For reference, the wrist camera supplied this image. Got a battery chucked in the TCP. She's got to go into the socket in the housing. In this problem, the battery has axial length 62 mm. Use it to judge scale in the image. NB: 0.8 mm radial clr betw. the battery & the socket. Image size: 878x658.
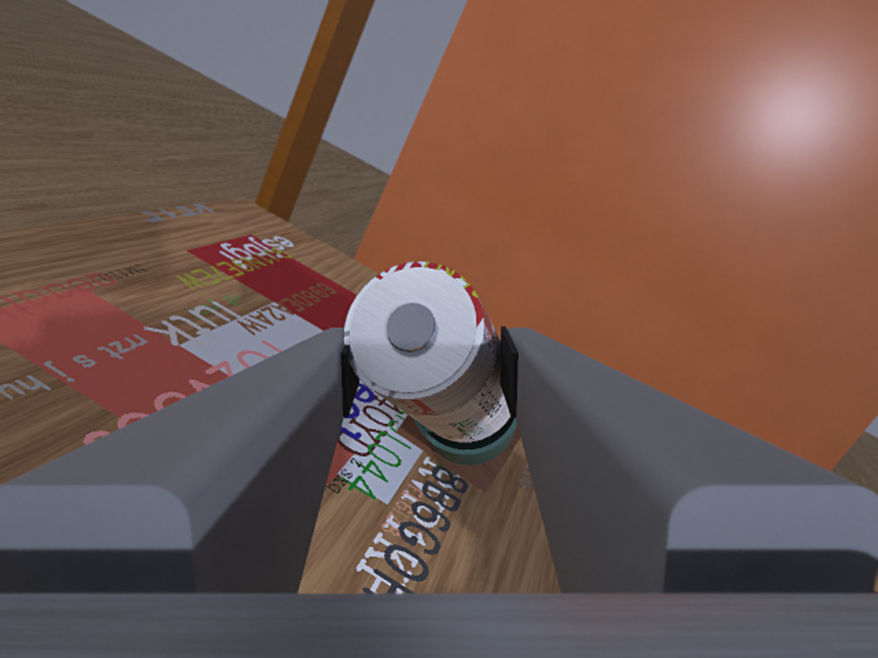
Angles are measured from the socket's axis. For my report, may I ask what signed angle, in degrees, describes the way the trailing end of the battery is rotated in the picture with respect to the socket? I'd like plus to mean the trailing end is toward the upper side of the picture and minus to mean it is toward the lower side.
+2.6°
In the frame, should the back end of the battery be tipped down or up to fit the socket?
down
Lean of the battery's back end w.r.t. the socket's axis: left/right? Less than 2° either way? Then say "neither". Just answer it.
left
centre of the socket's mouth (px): [466, 396]
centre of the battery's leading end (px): [465, 389]
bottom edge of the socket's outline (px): [466, 449]
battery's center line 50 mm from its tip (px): [424, 342]
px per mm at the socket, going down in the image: 3.0
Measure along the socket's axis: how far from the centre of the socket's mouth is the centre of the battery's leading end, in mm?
Can't tell exactly from nearly end-on: probably 0 to 16 mm. A look from the side would help.
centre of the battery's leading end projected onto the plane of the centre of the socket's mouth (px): [466, 396]
